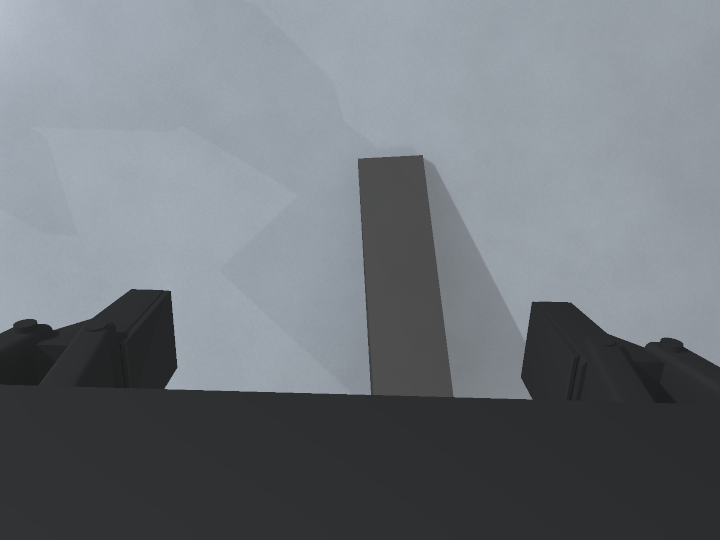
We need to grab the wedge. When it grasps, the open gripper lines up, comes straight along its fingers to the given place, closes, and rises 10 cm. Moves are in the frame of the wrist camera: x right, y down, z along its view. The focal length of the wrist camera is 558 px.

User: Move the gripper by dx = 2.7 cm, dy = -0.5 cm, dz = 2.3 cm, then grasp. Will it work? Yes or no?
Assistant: Yes

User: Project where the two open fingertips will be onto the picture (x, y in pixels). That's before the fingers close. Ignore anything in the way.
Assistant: (285, 307) and (589, 316)
